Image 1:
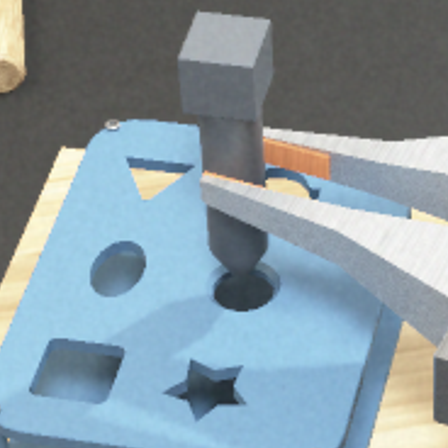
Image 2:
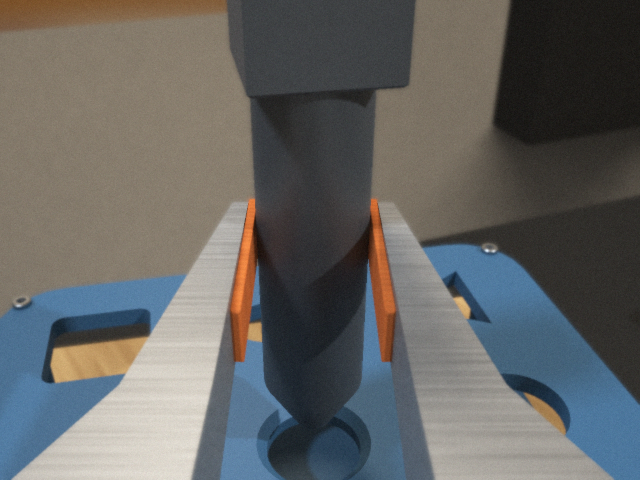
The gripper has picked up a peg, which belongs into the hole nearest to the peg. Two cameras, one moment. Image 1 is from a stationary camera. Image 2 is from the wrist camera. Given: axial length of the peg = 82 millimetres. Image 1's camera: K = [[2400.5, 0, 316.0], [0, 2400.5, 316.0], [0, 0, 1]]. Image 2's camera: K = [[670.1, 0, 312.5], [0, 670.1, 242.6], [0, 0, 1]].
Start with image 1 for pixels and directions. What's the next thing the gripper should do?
It's lined up and straight, so slide it straight in.
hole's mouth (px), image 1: x=243, y=285
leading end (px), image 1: x=241, y=269
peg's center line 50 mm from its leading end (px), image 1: x=231, y=132
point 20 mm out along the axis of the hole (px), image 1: x=239, y=232
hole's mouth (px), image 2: x=313, y=440
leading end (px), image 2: x=312, y=415
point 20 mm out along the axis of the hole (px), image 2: x=313, y=358
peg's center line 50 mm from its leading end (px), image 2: x=312, y=161
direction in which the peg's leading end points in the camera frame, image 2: [0.00, 0.85, 0.53]
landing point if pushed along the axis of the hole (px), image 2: x=312, y=439
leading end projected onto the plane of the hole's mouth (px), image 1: x=242, y=285
